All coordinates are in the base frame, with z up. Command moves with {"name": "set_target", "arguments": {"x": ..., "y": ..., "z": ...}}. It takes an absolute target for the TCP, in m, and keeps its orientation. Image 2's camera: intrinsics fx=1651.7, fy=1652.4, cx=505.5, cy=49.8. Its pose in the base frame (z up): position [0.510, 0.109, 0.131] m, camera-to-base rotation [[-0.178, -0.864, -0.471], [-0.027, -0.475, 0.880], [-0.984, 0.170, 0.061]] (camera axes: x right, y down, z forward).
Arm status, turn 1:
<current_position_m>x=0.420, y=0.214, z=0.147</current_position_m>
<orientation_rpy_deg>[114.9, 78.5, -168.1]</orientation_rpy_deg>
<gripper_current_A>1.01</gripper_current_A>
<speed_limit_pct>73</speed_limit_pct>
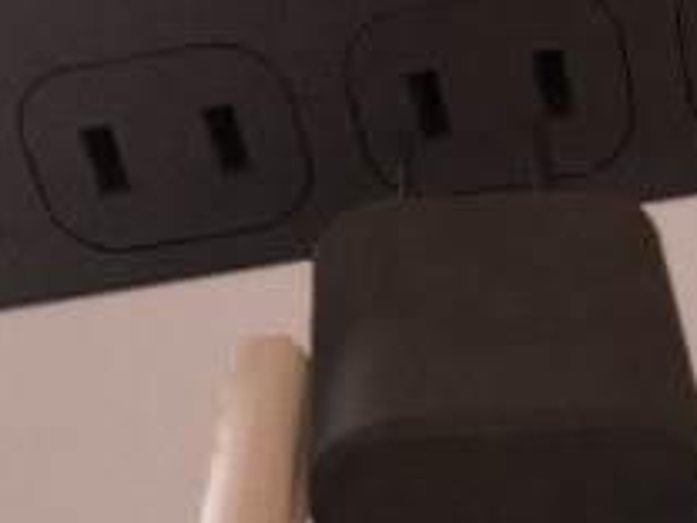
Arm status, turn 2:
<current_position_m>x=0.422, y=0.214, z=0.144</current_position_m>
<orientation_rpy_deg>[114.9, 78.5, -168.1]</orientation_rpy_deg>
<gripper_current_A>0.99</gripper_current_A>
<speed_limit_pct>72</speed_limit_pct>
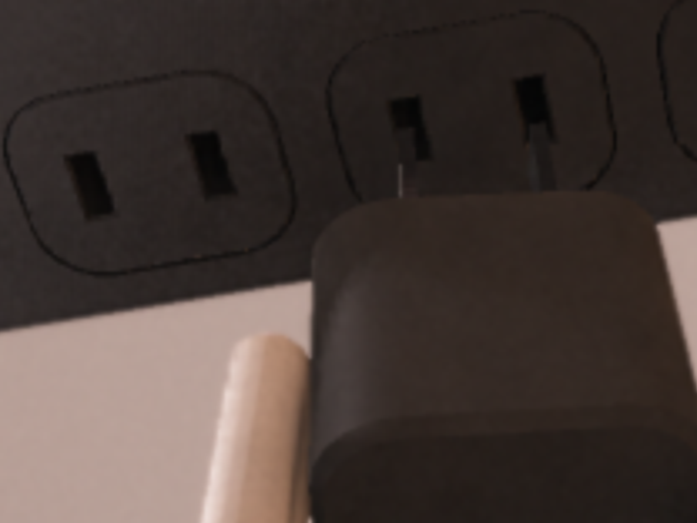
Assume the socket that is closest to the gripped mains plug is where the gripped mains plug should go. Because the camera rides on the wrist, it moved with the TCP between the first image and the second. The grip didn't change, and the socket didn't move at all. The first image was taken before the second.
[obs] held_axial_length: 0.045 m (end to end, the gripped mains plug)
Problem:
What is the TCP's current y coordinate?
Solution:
0.214 m
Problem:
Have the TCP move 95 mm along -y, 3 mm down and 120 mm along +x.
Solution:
{"name": "set_target", "arguments": {"x": 0.542, "y": 0.119, "z": 0.141}}
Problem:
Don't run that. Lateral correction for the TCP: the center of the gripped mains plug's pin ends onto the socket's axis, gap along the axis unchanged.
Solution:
{"name": "set_target", "arguments": {"x": 0.421, "y": 0.214, "z": 0.144}}
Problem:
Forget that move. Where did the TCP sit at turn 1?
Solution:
x=0.420, y=0.214, z=0.147
